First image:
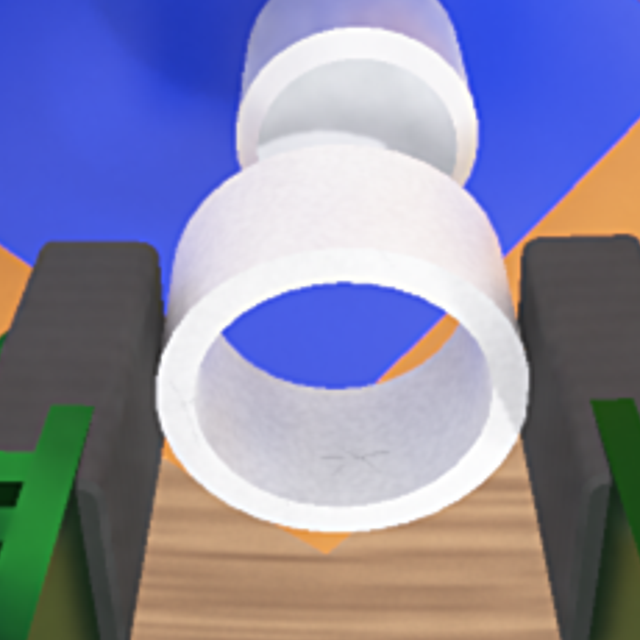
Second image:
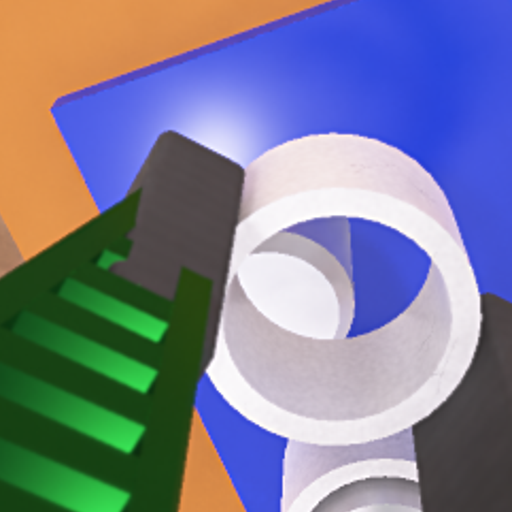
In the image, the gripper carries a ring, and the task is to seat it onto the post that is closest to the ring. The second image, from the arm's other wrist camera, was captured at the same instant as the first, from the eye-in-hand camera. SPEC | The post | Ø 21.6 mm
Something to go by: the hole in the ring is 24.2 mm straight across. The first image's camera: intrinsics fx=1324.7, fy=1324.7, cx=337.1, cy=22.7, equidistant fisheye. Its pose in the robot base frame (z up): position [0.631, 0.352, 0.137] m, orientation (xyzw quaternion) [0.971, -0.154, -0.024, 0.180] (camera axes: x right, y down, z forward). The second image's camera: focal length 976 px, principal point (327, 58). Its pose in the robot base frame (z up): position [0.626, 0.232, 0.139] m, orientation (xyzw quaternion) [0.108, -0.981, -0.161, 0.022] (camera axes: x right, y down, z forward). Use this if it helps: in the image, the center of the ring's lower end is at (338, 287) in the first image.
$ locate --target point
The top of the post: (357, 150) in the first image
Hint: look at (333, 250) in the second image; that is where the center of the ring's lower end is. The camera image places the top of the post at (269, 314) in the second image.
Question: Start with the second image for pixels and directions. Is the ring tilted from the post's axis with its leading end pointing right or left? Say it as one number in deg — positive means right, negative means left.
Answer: -1

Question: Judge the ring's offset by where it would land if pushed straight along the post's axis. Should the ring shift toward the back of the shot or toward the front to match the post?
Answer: Toward the back

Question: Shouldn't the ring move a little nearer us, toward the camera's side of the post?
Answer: No

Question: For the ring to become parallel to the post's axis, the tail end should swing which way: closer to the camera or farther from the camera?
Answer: farther

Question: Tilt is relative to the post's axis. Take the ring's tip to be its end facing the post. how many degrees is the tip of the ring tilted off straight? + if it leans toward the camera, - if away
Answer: -3°
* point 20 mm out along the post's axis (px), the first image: (363, 269)
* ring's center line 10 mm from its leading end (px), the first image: (341, 355)
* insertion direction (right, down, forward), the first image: [-0.01, -0.36, 0.93]
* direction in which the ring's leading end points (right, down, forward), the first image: [-0.02, -0.41, 0.91]
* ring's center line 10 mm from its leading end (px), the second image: (335, 292)
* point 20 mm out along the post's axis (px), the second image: (260, 420)
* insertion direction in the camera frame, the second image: [-0.01, -0.32, 0.95]
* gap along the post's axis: 2.1 mm
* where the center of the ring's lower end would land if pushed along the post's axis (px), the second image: (333, 242)
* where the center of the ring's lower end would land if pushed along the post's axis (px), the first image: (338, 275)

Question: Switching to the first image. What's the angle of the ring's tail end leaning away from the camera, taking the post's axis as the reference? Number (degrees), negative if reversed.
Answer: 3

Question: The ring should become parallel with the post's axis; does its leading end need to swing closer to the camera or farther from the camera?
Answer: farther
